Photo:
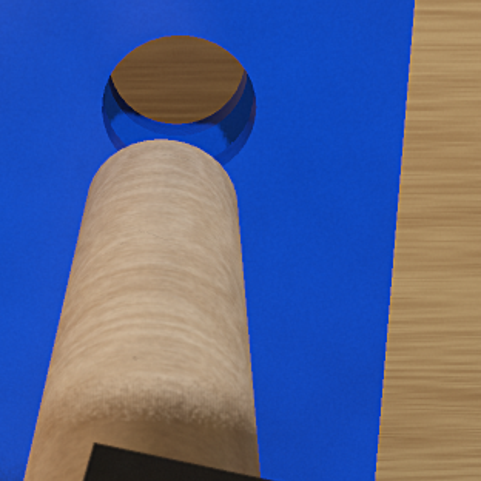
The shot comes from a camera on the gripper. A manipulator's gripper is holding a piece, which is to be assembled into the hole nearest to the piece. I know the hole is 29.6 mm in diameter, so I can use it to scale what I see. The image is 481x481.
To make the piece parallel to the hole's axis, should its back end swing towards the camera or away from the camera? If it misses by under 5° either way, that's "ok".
ok
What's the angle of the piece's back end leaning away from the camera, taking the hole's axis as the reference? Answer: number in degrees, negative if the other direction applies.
-1
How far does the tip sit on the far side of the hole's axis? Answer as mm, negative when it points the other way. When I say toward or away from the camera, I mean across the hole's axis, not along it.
7.0
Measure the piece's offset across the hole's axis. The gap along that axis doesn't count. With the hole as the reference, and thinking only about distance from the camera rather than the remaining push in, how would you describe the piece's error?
Further from the camera than the target
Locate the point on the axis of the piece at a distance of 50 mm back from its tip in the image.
[150, 381]
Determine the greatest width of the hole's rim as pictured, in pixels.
154 px
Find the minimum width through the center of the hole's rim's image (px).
143 px
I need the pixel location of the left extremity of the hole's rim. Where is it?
[102, 111]
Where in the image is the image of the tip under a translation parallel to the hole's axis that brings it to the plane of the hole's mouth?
[162, 144]
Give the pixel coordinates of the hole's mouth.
[179, 109]
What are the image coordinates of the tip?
[162, 204]
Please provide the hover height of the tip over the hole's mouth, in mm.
25.3 mm
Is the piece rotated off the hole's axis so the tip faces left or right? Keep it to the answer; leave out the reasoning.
right
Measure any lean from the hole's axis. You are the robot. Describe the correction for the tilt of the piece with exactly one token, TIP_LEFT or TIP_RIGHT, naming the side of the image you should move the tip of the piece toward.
TIP_LEFT
